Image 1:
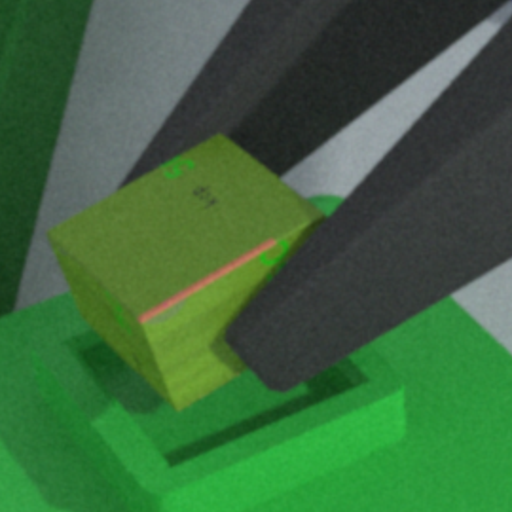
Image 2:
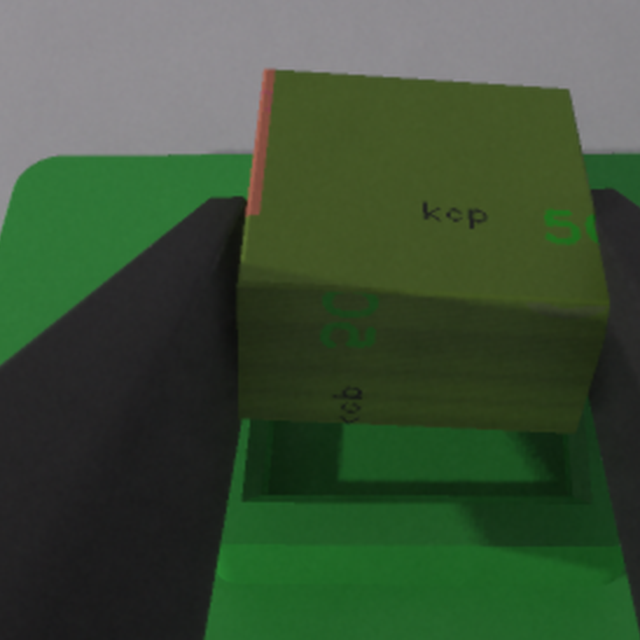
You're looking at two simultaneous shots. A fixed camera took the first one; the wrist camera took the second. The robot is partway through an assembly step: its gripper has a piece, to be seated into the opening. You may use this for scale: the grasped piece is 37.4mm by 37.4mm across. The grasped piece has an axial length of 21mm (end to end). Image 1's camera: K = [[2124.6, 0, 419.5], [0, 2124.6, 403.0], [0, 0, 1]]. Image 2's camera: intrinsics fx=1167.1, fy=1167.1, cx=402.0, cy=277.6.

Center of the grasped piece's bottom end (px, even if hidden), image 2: [405, 308]
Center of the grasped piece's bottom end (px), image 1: [216, 312]
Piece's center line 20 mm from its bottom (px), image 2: [422, 181]
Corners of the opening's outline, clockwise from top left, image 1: [75, 343], [253, 271], [355, 378], [170, 459]
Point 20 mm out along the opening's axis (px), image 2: [415, 262]
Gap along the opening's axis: 12.0 mm
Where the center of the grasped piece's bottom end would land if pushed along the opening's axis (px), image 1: [221, 362]
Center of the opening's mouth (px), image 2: [417, 355]
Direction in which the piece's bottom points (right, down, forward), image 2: [-0.09, 0.72, 0.69]
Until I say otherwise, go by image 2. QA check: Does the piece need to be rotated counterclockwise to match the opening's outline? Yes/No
No
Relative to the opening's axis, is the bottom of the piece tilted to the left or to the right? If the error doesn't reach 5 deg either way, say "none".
Left
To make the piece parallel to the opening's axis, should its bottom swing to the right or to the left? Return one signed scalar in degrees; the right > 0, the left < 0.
+7
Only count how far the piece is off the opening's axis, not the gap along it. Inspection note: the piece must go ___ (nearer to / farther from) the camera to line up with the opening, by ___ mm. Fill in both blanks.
Farther from, 0.9 mm
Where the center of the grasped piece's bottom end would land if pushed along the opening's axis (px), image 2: [407, 361]
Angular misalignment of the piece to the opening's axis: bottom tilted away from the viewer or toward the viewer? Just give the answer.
Toward
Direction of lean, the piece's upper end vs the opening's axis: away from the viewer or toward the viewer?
Away
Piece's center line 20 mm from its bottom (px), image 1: [183, 226]
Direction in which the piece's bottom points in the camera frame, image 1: [0.22, 0.73, 0.65]
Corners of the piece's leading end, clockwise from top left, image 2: [265, 203], [537, 218], [570, 432], [243, 418]
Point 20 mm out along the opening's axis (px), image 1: [204, 275]
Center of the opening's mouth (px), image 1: [213, 360]
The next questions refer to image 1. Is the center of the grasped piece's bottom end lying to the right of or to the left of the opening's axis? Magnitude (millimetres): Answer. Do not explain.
Right, 1.4 mm
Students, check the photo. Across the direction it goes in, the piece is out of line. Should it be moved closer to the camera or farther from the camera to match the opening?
Farther
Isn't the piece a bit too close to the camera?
Yes
